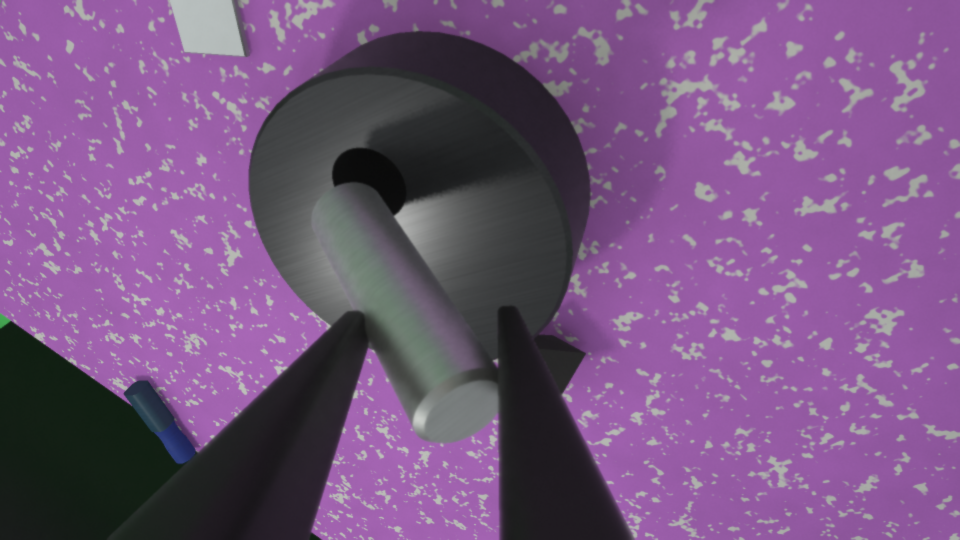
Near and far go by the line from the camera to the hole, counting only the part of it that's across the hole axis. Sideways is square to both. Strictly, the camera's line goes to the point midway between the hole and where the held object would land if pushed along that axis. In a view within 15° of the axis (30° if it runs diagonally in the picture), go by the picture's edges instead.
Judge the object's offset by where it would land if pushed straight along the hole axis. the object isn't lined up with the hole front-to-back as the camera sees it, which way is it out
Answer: back, away from the camera
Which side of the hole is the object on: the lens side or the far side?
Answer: the far side
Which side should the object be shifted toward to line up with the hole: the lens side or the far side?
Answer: the lens side
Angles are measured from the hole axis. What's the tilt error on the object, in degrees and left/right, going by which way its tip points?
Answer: 34° left
